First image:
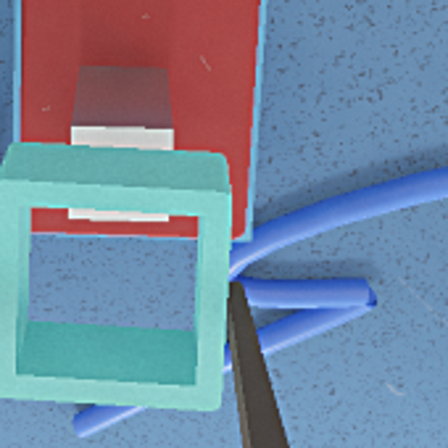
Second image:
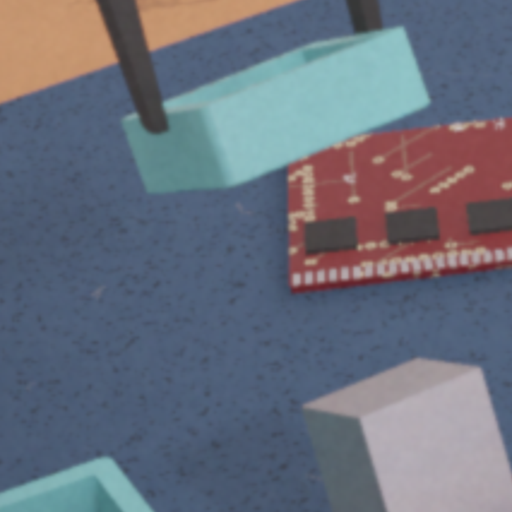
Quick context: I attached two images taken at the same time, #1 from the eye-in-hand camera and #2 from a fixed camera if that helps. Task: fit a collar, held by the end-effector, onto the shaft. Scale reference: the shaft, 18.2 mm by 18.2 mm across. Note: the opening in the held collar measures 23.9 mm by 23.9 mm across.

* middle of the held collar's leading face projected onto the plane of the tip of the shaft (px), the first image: [117, 131]
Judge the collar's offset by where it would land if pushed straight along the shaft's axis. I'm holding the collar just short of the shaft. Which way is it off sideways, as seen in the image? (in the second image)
Left.
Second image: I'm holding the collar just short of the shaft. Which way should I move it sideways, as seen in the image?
Right.
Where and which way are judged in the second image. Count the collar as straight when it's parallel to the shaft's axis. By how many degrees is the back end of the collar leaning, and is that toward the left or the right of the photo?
3°, toward the left.
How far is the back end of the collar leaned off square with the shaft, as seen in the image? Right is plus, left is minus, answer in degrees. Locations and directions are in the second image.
-3°
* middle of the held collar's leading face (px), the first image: [113, 248]
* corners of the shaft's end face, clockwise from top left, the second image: [300, 406], [417, 358], [480, 367], [360, 417]
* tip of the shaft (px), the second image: [389, 387]
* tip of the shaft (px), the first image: [120, 174]
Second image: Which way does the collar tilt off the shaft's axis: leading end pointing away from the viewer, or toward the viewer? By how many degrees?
toward, 1°
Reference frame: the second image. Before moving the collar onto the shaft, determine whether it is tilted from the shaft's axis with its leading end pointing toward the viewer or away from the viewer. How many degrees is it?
toward, 1°
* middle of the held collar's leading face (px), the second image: [287, 149]
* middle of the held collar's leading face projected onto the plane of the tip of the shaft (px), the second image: [356, 384]
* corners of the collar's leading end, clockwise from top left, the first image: [7, 140], [227, 152], [216, 354], [3, 340]
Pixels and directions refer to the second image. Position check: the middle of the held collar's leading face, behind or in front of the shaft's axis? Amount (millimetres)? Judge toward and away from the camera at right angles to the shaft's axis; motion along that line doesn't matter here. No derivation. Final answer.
behind, 7 mm
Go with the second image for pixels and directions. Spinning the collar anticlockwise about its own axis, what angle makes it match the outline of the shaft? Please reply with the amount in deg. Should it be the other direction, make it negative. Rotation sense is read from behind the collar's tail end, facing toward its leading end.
0
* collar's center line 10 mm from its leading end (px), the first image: [108, 293]
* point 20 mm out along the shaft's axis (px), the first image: [118, 243]
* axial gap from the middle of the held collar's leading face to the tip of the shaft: 33 mm
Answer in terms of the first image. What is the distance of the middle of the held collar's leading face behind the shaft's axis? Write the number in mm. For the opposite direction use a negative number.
-8
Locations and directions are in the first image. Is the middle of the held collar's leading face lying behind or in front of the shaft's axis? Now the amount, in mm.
in front, 8 mm
